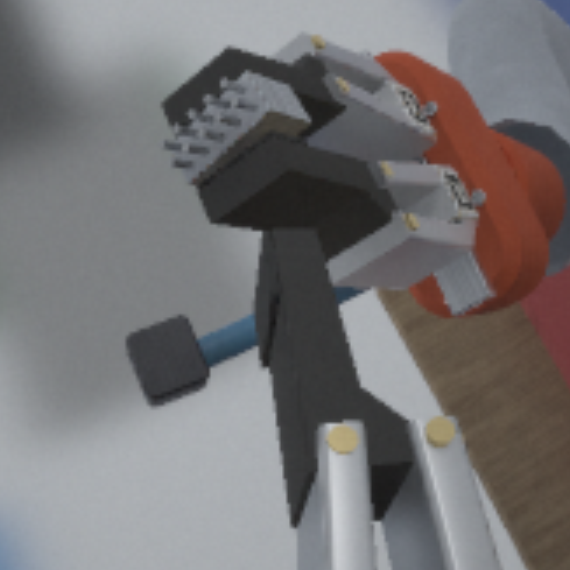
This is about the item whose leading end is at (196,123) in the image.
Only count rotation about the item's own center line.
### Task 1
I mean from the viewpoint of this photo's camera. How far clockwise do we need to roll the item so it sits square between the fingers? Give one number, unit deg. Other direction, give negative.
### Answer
6
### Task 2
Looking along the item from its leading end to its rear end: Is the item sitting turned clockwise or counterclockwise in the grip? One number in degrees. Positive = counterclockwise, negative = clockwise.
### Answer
6
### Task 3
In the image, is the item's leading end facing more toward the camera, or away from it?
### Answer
toward
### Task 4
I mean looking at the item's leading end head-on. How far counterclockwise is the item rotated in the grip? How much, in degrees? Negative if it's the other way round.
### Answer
6
